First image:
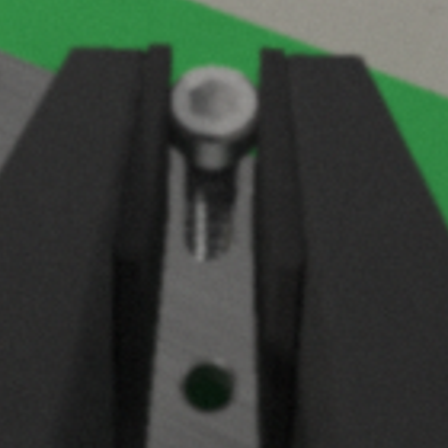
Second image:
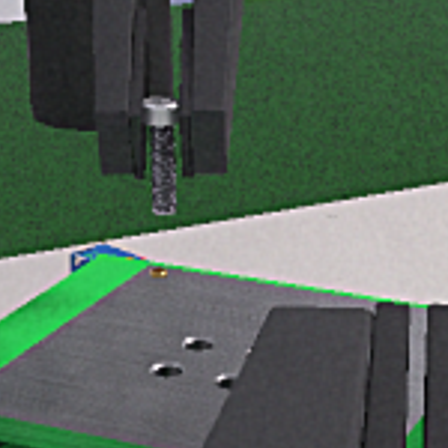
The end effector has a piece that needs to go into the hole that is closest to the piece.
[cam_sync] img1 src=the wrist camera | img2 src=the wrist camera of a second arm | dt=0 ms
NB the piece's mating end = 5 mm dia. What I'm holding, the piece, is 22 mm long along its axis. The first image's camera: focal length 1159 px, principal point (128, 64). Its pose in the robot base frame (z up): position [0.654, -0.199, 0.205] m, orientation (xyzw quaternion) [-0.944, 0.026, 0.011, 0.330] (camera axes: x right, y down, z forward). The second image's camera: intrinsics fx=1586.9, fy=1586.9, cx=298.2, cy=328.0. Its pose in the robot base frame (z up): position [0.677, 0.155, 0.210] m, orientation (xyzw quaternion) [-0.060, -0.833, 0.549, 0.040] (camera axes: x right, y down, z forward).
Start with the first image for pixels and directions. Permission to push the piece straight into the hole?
Yes. It's lined up and straight, so slide it straight in.
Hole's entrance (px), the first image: (208, 384)
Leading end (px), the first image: (209, 240)
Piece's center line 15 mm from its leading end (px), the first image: (212, 152)
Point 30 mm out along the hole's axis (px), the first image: (213, 261)
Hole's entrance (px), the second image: (167, 369)
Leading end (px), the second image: (164, 211)
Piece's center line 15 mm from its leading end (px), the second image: (162, 138)
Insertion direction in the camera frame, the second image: [0.00, 0.92, 0.39]
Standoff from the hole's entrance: 34 mm
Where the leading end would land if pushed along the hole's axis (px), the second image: (170, 369)
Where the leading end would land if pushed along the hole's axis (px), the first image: (204, 385)
